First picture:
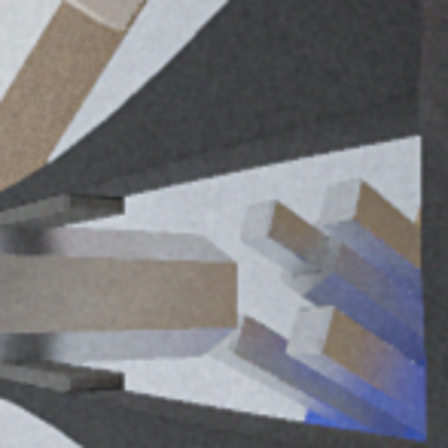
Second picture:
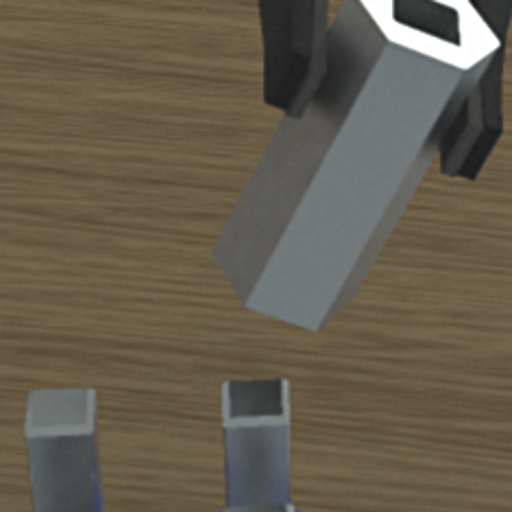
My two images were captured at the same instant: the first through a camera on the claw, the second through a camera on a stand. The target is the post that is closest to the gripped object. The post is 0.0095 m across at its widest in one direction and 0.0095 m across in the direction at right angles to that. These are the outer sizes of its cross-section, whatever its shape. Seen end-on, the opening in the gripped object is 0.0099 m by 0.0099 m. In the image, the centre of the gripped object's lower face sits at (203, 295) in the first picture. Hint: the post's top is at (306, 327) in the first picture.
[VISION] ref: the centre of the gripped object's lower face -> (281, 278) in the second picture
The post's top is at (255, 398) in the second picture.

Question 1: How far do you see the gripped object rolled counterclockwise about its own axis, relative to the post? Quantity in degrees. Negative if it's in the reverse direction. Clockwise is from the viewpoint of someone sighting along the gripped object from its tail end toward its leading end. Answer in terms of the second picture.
-4
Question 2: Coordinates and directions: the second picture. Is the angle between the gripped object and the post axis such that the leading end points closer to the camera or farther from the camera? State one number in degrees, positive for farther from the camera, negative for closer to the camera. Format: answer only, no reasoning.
0
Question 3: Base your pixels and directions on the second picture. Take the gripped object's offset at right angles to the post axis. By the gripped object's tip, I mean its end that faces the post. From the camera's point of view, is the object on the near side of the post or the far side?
The near side.
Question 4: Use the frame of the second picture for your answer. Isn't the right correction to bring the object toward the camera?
No
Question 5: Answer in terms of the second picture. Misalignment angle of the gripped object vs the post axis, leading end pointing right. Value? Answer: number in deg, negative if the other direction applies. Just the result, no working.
-24
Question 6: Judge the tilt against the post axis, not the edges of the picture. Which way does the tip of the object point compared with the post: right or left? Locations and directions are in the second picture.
Left
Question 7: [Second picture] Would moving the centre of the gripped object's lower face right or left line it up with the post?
Left
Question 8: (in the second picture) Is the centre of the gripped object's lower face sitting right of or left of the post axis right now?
Right
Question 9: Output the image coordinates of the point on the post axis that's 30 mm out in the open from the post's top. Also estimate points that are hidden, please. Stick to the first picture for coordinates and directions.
(188, 256)
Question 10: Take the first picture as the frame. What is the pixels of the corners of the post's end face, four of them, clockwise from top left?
(296, 309), (326, 307), (316, 347), (286, 348)
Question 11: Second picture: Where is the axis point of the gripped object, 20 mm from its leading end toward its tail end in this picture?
(341, 169)
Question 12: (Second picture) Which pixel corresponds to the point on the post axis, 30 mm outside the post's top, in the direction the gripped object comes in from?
(251, 232)
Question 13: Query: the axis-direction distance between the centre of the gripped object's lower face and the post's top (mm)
23.4
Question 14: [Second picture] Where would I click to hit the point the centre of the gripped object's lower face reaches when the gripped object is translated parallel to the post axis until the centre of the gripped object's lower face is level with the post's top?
(283, 405)
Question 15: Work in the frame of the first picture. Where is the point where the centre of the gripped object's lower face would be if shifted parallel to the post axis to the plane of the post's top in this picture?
(293, 347)
